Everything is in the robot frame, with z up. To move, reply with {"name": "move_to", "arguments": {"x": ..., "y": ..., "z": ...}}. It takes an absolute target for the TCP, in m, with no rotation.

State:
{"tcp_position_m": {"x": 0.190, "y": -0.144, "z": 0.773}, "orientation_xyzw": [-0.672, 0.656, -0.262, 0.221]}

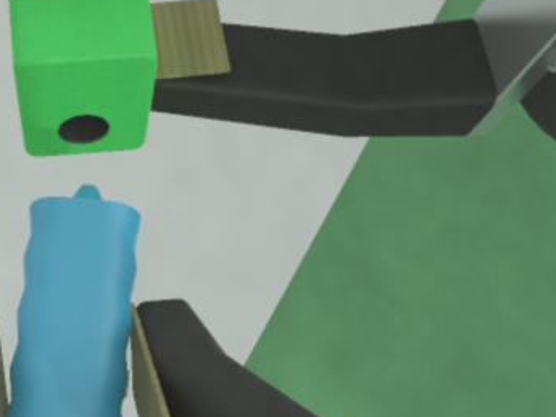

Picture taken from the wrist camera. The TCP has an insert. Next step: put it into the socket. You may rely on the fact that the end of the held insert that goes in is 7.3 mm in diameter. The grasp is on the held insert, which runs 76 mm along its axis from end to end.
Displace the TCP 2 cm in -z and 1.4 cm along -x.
{"name": "move_to", "arguments": {"x": 0.176, "y": -0.144, "z": 0.753}}
